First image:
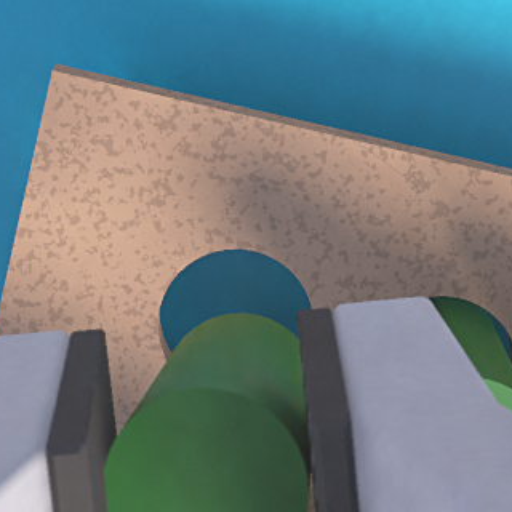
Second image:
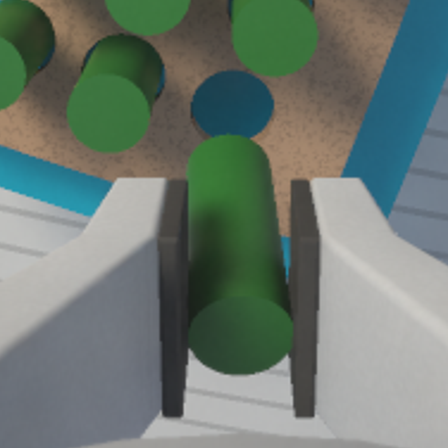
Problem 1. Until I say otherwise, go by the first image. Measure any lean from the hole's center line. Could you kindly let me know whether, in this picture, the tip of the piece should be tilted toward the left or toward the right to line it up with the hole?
The tip should be tilted toward the left.
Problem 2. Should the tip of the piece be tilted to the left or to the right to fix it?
The tip should be tilted to the left.
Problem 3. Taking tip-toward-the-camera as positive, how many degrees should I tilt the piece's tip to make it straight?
9 degrees
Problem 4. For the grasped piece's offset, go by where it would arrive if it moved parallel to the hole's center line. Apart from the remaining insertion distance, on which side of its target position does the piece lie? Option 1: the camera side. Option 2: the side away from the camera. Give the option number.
1
